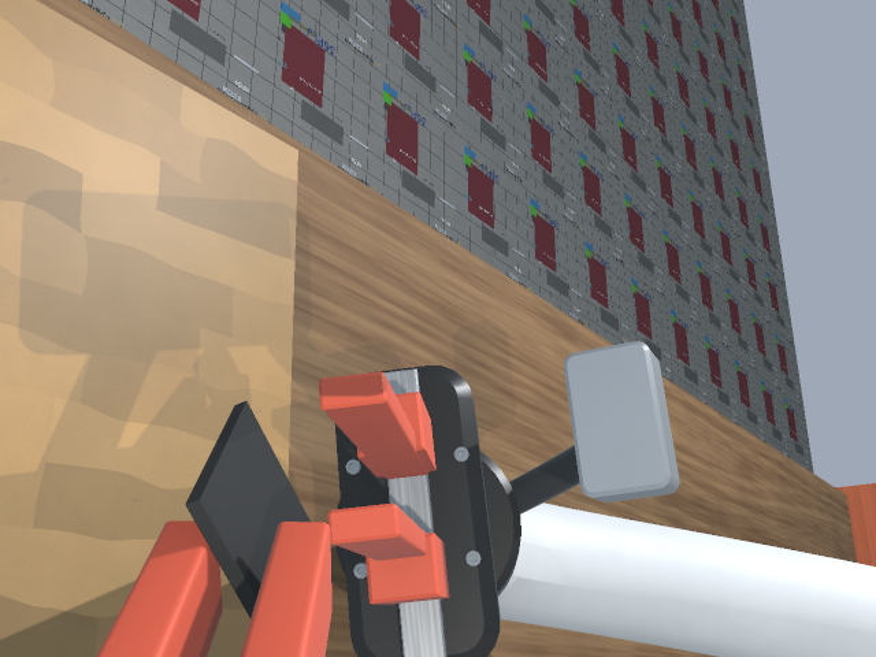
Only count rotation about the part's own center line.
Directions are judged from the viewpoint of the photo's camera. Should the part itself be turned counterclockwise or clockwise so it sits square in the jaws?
Clockwise
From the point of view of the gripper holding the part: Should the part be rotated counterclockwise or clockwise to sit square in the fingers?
Clockwise
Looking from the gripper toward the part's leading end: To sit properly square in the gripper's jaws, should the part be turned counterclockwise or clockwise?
Clockwise
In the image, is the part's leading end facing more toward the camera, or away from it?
Away
